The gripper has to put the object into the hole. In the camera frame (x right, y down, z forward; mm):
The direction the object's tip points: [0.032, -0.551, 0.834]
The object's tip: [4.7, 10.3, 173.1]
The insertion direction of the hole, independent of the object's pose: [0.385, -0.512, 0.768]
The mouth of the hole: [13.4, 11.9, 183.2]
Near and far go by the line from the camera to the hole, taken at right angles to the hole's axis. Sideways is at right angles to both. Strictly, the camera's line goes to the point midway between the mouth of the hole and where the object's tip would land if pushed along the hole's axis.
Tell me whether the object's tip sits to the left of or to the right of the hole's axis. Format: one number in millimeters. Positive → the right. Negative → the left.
-7
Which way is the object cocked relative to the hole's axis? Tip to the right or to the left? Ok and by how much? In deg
left, 19°
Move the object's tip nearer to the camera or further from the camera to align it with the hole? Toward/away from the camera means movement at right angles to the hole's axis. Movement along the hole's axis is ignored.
further
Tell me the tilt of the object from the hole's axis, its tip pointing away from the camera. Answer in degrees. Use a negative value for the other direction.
9
